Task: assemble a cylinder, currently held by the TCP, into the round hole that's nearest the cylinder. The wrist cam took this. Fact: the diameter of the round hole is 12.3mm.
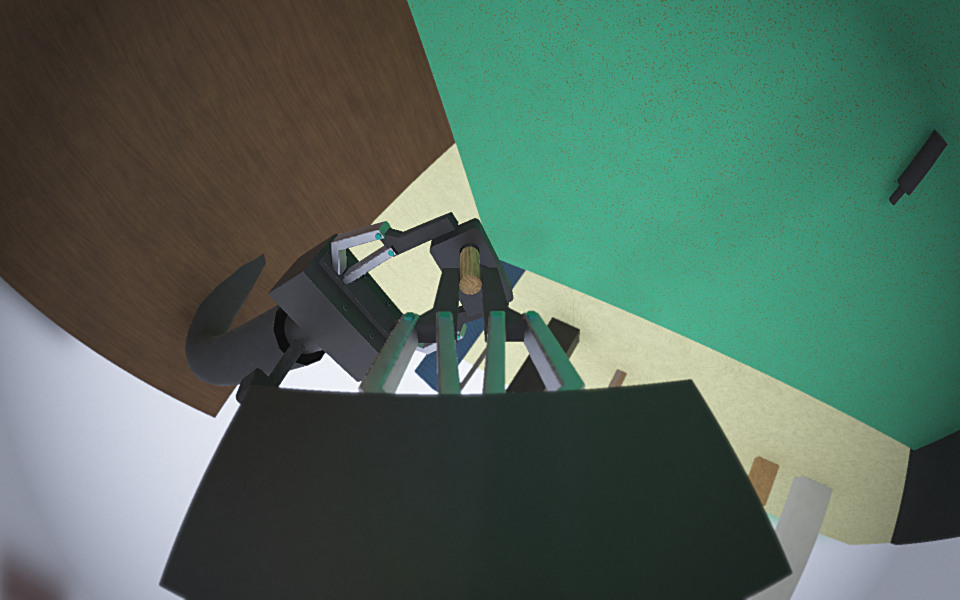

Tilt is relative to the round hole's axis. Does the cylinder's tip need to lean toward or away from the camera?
It needs to lean toward the camera.
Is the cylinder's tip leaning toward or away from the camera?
It's leaning away from the camera.
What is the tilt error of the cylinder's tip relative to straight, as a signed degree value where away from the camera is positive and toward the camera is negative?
+5.2°
